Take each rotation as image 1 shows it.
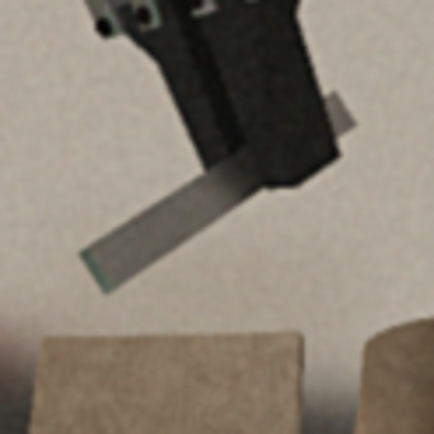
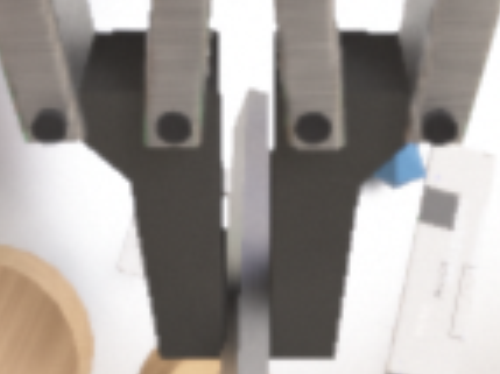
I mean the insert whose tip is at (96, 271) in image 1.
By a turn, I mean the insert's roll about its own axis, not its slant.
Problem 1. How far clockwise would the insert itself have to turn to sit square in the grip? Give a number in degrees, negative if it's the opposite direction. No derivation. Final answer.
18
